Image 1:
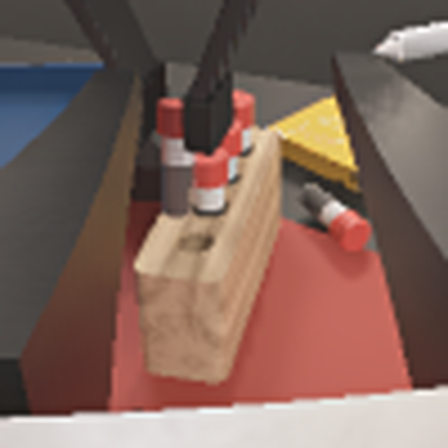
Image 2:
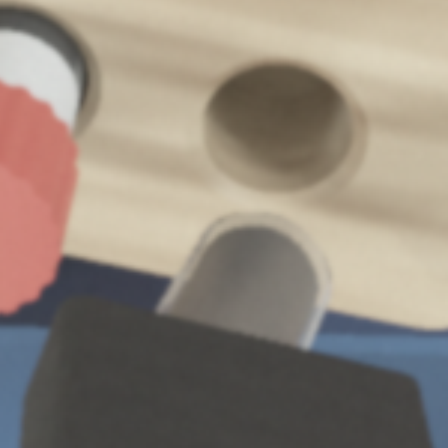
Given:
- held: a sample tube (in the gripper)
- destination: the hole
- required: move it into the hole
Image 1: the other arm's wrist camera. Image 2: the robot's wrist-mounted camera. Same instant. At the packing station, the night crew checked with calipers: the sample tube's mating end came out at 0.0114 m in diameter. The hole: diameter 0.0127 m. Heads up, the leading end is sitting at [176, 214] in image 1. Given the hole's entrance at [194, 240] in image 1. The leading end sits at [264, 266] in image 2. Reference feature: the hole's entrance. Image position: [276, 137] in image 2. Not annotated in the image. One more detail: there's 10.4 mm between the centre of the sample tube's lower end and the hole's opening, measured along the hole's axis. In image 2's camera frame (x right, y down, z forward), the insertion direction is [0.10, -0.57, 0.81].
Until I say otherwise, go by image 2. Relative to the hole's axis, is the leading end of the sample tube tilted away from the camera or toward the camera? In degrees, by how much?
Away, 3°
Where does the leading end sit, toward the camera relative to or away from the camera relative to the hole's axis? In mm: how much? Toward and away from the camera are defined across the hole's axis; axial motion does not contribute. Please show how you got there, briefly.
Image 2: leading end at [264, 266], hole at [276, 137]
Image 1: leading end at [176, 214], hole at [194, 240]
Let g be the gap along the axis, d the offset away from image 2's camera, and s the offset to the right in image 2
s ≈ -0.5 mm
In image 2 it looks 10.3 mm out along the axis: 0.53 g + 0.85 d = 10.3
In image 1 it looks 9.2 mm out along the axis: 0.83 g + 0.04 d - 0.56 s = 9.2
Solving: g = 10.5 mm, d = 5.6 mm
Answer: Away, 5.6 mm
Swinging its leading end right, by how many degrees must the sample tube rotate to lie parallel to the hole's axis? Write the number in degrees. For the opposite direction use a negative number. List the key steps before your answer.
Leading end at [264, 266]
10 mm back along its center line: [229, 338]
If it were straight, that would be at [261, 347]
The difference has a component of 32.3 px left
At about 13.46 px/mm, that's 32.3 / 13.46 = 2.4 mm
Its tail end leans asin(2.4 / 10) = 14° that way, so its leading end points right
Answer: -14
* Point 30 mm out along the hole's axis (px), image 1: [190, 166]
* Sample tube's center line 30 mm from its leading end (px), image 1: [178, 130]
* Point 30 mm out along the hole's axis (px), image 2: [267, 374]
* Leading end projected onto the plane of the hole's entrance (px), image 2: [268, 193]
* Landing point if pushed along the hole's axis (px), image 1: [178, 239]
